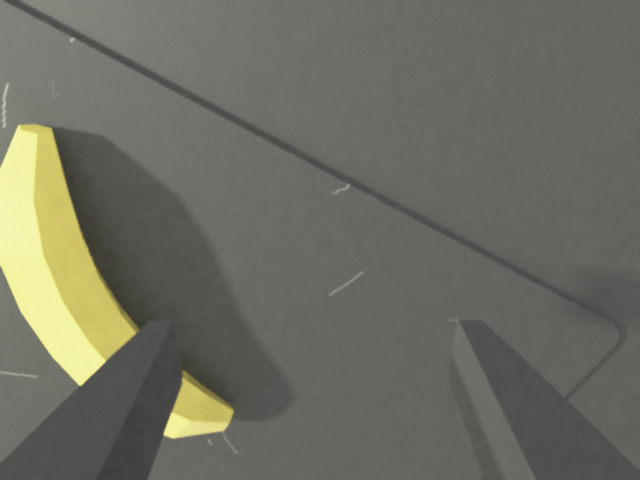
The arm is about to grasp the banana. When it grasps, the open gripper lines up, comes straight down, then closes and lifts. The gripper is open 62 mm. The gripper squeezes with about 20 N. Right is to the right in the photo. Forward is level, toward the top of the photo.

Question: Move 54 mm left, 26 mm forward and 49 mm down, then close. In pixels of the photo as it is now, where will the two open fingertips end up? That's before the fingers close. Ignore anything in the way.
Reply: (30, 174) and (239, 174)

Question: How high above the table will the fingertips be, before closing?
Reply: 9 mm

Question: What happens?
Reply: A finger hits the banana on the way in.

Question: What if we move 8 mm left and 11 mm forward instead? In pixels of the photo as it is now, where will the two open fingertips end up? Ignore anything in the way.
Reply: (133, 308) and (419, 308)

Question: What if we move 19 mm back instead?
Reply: (188, 412) and (443, 411)

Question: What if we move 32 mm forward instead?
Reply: (158, 217) and (471, 217)

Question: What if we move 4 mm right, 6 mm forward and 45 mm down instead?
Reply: (227, 242) and (428, 242)
